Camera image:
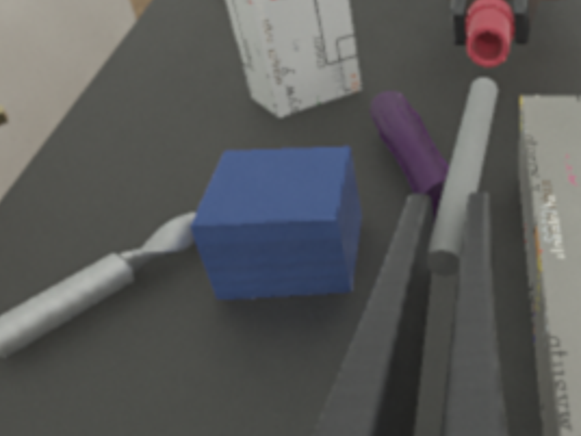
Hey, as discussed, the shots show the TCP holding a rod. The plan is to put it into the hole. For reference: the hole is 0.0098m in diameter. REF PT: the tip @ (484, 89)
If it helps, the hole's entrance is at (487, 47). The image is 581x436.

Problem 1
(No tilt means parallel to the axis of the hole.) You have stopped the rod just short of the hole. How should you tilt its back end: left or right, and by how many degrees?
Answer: Right, 3°
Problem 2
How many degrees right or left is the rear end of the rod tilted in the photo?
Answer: 3° left.
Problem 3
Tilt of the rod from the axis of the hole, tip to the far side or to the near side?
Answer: Near side
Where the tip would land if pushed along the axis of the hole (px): (488, 53)
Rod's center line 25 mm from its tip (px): (473, 135)
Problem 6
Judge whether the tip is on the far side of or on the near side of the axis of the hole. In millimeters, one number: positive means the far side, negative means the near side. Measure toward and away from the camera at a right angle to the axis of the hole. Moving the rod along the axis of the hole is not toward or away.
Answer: +1.9
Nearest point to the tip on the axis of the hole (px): (483, 83)
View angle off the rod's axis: 29°
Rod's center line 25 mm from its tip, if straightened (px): (479, 130)
